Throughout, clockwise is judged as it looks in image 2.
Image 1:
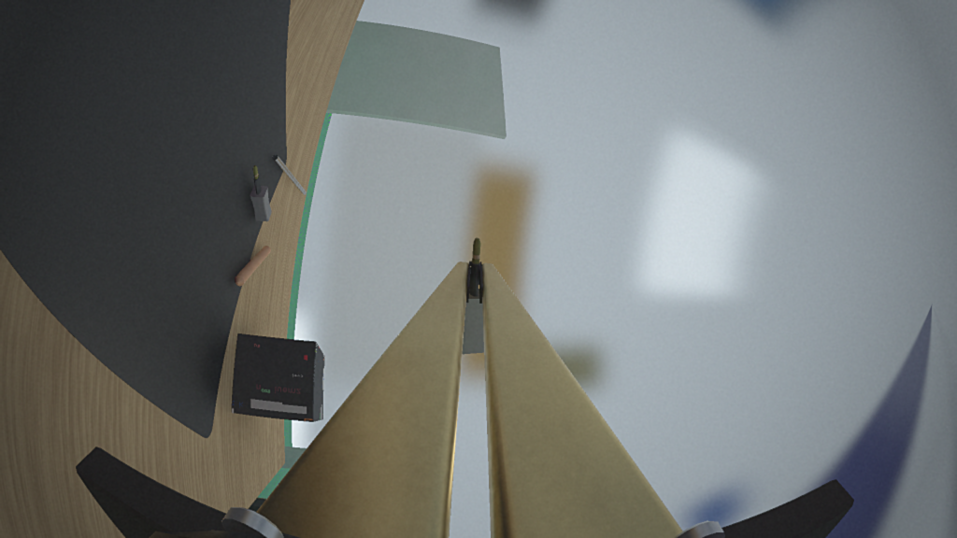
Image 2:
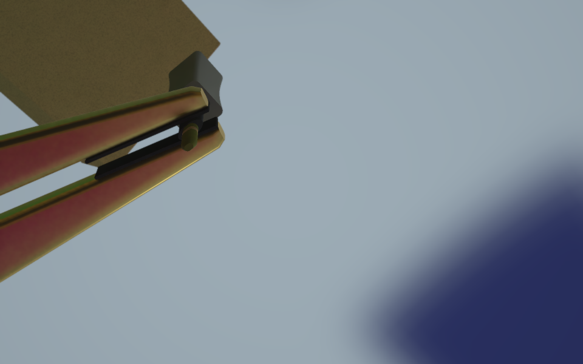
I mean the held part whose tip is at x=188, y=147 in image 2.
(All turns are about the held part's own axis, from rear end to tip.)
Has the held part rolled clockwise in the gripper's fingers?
No
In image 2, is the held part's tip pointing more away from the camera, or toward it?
Toward
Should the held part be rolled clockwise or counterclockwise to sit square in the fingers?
Clockwise
